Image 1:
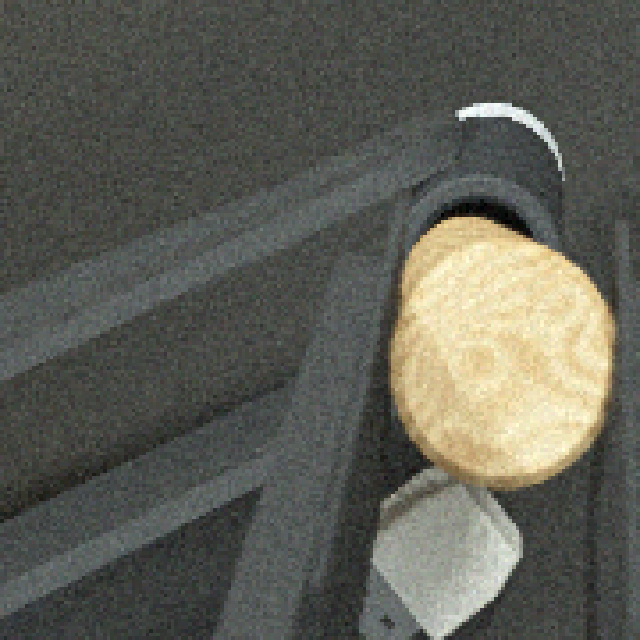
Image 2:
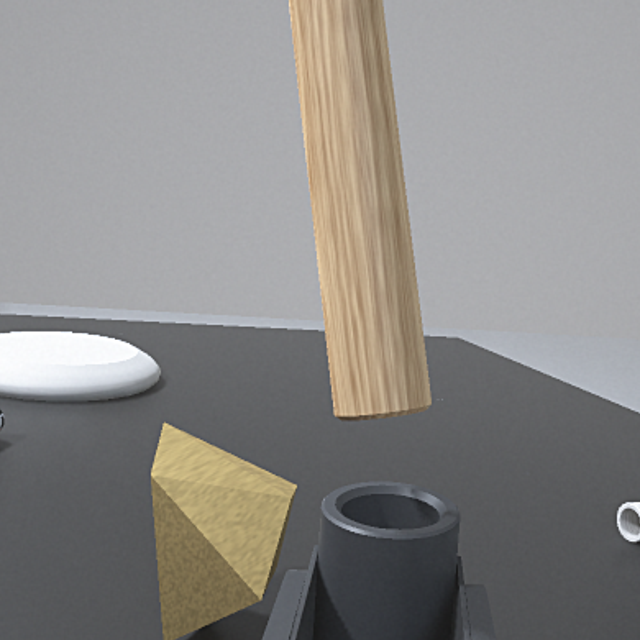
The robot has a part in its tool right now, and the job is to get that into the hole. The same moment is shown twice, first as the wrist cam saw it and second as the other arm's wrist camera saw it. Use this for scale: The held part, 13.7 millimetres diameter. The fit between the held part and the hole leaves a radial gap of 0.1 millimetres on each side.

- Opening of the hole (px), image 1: (478, 263)
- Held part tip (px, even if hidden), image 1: (466, 284)
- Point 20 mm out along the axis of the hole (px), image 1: (469, 324)
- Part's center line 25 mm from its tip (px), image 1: (473, 298)
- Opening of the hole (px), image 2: (391, 505)
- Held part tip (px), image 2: (383, 414)
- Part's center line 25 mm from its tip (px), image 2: (363, 237)
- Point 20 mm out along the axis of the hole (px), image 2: (401, 366)
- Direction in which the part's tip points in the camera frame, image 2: [0.12, 0.99, -0.09]
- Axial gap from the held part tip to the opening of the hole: 13.0 mm
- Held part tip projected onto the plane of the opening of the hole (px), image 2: (377, 504)
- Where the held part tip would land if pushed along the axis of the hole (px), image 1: (472, 247)
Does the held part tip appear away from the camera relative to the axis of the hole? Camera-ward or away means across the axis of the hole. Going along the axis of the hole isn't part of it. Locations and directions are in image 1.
No
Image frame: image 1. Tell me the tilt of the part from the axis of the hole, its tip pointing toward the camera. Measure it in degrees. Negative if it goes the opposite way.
-15
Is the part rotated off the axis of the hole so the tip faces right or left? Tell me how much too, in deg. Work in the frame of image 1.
2 deg left
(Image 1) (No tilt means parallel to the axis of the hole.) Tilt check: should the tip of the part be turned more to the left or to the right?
right
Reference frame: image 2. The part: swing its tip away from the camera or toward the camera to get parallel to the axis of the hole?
Away
